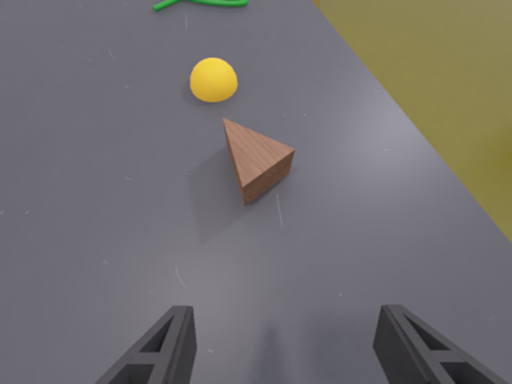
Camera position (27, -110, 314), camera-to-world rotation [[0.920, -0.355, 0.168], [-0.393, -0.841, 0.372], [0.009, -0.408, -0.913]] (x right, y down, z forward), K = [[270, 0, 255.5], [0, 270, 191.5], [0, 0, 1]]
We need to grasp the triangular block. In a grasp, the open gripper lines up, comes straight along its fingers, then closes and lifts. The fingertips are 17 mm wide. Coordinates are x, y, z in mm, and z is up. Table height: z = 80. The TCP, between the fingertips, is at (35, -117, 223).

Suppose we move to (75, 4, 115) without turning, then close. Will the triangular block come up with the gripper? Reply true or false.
false

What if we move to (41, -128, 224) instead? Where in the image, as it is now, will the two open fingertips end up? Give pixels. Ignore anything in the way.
(227, 354) and (416, 353)

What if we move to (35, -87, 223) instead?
(168, 236) and (327, 235)

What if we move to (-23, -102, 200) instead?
(41, 351) and (193, 350)

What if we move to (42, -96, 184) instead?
(212, 271) and (329, 270)

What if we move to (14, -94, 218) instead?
(118, 284) and (280, 283)

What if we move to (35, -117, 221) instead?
(196, 326) and (373, 325)

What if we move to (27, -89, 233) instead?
(137, 245) and (318, 244)
